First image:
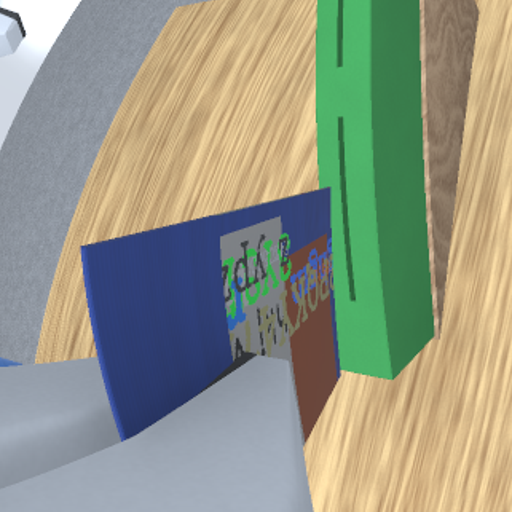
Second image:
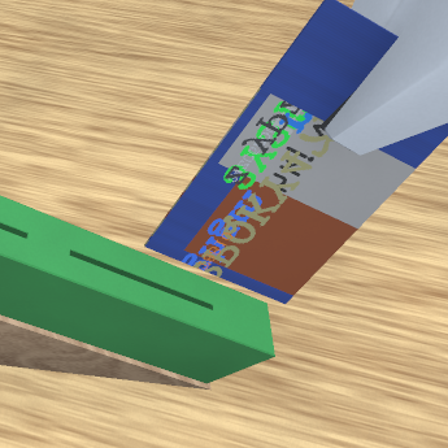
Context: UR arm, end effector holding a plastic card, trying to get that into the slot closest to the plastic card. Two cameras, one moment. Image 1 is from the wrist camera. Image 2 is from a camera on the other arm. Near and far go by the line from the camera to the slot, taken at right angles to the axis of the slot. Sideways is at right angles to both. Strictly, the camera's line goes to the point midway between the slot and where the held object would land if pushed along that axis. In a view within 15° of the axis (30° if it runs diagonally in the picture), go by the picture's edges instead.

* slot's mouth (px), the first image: (344, 211)
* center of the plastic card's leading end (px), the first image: (332, 286)
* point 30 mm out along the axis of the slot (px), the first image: (277, 230)
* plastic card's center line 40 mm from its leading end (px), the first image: (278, 343)
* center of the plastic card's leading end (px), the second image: (216, 275)
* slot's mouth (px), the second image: (145, 281)
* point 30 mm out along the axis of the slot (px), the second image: (204, 240)
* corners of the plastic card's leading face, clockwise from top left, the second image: (147, 246), (280, 301), (281, 303), (148, 248)
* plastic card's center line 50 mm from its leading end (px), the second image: (319, 155)
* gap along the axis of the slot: 13.4 mm
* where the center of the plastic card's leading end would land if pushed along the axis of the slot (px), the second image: (190, 291)
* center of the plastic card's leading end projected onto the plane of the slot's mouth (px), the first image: (357, 273)

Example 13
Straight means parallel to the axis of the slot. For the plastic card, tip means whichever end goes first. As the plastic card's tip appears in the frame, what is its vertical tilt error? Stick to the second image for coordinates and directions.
Tip tilted down

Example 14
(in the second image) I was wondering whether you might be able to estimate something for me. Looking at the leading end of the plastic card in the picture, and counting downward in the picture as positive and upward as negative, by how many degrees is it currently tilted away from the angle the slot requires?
+15°

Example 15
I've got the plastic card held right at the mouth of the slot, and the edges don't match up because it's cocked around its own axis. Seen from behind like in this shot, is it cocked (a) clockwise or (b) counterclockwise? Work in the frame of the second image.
a

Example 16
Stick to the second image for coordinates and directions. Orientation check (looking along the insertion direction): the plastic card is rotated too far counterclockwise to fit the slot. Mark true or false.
False

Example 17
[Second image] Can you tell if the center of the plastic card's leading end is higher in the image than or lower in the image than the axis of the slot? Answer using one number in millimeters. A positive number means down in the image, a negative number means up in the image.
10.5

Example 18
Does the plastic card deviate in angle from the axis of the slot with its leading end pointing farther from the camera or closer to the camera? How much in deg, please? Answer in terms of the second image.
closer, 12°

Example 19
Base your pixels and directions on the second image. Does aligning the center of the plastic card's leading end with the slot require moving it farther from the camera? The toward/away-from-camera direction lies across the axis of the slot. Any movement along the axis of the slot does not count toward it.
no

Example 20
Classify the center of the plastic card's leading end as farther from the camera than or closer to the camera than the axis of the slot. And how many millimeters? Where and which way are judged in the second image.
farther, 15.3 mm
